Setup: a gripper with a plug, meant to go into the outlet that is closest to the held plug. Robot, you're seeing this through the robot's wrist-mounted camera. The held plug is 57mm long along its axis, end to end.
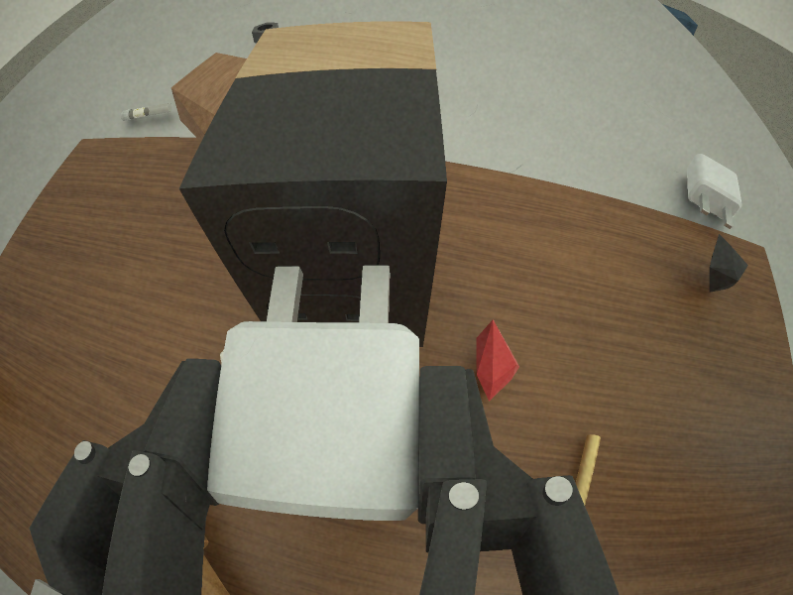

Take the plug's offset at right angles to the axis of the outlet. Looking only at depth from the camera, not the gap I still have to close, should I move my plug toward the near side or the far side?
Toward the far side.
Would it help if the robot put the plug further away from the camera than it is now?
Yes
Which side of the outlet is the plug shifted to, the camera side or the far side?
The camera side, 6 mm.
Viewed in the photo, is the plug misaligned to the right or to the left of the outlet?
Right
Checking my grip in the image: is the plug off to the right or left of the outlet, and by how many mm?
Right, 8 mm
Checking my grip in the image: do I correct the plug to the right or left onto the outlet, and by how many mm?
Left, 8 mm
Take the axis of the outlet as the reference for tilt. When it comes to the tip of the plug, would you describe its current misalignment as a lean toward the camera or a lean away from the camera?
Toward
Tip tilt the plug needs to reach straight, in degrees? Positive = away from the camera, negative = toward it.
+3°
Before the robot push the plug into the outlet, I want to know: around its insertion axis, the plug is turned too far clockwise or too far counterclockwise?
Too far counterclockwise
